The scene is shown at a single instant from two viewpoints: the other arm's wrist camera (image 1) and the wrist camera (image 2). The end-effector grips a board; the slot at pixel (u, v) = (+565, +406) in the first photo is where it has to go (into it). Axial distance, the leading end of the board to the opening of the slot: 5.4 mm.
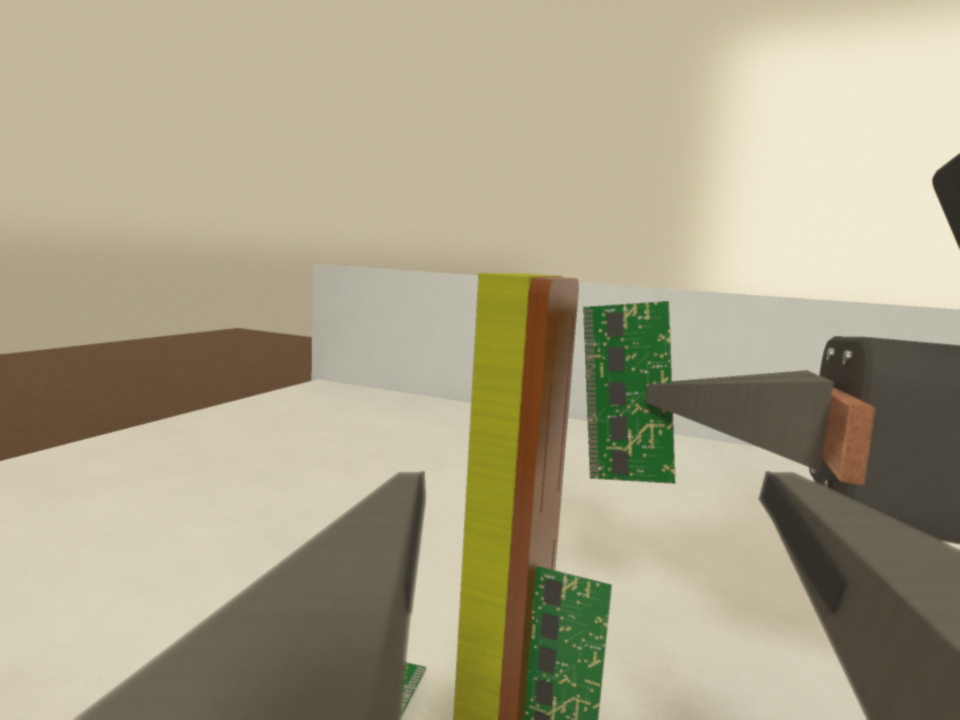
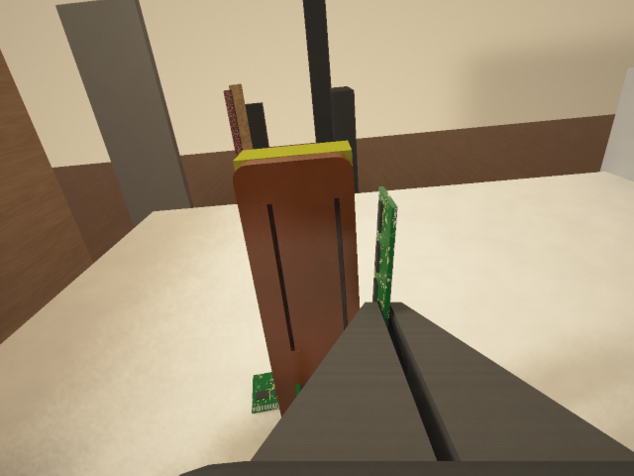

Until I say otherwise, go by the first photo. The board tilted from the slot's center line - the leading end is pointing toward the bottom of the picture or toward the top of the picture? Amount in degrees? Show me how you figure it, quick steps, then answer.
Leading end at [586, 392]
20 mm back along its center line: [635, 392]
If it were straight, that would be at [635, 399]
The difference has a component of 6.7 px toward the top of the picture
At about 2.48 px/mm, that's 6.7 / 2.48 = 2.7 mm
Its rear end leans asin(2.7 / 20) = 8° that way, so its leading end points toward the bottom of the picture
So: 8° down

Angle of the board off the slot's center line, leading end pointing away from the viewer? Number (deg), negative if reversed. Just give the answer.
5

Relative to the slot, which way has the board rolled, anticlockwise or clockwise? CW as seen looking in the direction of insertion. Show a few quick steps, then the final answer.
Across its leading end, its midline runs from [583, 310] to [589, 474]
Matched to the slot, that would run from [581, 310] to [591, 473]
So it's rolled about 5° clockwise
So: clockwise

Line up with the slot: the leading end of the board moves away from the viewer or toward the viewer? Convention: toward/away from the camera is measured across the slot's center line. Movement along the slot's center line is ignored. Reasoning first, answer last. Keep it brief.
The first photo: leading end at [586, 392], slot at [565, 406]
The second photo: leading end at [375, 277], slot at [342, 280]
Let g be the gap along the axis, d the offset away from the first photo's camera, and s the offset downward in the first photo
s ≈ -6.6 mm
In the first photo it looks 7.9 mm out along the axis: 0.97 g + 0.22 d = 7.9
In the second photo it looks 13.0 mm across the axis (right is positive): 0.97 d - 0.26 s = 13.0
Solving: g = 5.5 mm, d = 11.6 mm
So: toward
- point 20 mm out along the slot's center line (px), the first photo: [615, 413]
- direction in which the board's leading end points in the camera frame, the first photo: [-0.90, 0.03, 0.44]
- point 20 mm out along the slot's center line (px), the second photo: [346, 311]
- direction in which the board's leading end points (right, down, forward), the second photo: [0.07, -0.30, 0.95]
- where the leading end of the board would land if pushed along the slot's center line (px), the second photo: [373, 270]
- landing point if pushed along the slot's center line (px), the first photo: [573, 391]

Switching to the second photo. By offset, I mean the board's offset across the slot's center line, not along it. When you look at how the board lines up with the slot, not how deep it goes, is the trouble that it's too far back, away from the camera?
No
